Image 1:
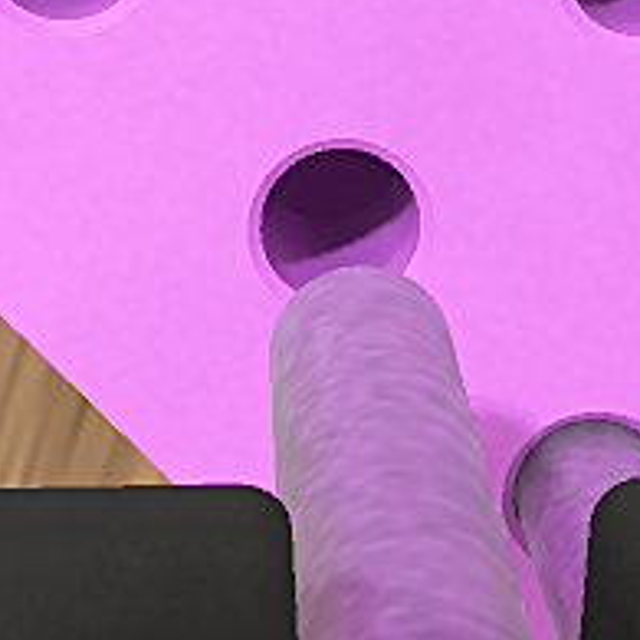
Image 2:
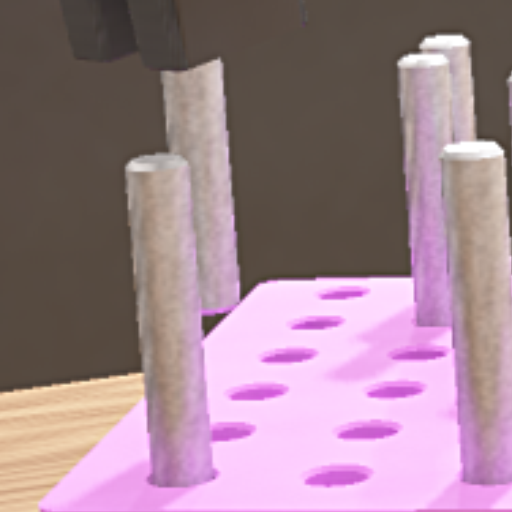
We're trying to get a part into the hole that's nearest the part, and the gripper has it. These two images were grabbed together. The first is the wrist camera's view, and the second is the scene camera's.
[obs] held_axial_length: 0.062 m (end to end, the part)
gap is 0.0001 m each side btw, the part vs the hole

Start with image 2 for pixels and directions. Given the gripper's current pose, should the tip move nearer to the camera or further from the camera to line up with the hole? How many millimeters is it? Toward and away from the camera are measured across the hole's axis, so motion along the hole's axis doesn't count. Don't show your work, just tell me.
0.0 mm
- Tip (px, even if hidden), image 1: (359, 346)
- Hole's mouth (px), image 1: (340, 230)
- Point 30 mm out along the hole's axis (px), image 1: (374, 436)
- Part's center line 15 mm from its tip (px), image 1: (379, 470)
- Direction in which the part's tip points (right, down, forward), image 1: [0.02, -0.41, 0.91]
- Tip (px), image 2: (211, 308)
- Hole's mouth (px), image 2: (221, 431)
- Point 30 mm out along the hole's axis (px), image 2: (205, 233)
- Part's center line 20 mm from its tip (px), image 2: (200, 175)
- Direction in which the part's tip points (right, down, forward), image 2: [0.08, 0.99, 0.11]
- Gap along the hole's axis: 18.7 mm
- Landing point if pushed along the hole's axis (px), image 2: (221, 431)
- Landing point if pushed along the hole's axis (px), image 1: (340, 230)
